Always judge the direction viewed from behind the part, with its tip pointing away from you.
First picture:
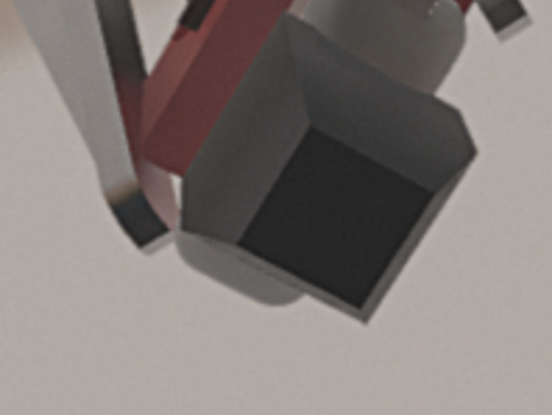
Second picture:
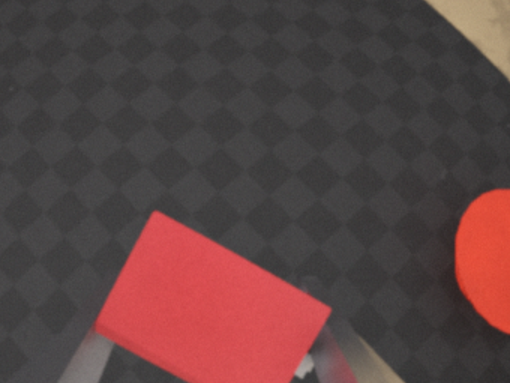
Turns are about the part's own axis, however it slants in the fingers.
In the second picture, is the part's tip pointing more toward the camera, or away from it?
away

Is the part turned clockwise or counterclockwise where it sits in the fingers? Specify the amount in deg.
27.2° clockwise

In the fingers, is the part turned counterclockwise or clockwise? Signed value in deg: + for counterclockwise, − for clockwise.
-27.2
